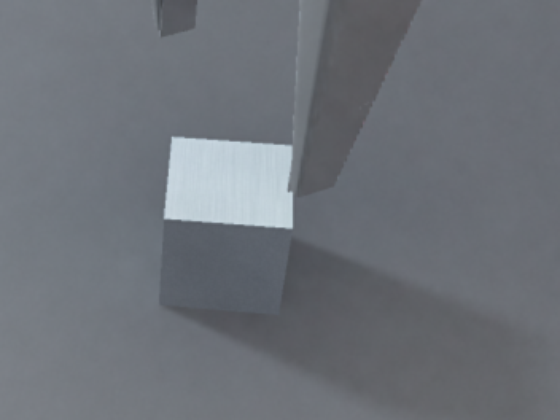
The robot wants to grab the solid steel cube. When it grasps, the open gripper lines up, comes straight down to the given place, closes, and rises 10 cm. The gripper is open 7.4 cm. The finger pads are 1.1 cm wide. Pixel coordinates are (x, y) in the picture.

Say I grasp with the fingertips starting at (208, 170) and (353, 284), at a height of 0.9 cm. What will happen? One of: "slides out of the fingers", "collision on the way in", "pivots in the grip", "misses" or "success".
slides out of the fingers
